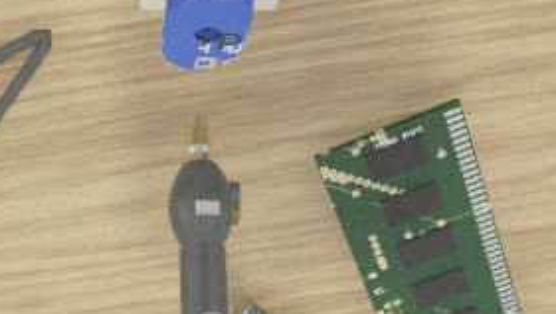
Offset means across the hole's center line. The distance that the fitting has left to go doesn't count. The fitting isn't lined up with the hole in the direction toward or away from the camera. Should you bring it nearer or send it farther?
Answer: Nearer
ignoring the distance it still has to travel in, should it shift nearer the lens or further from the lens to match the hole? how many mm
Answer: nearer the lens, 1.1 mm
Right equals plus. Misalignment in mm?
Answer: -1.7 mm
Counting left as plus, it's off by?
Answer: 1.7 mm
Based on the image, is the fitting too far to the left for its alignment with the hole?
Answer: Yes
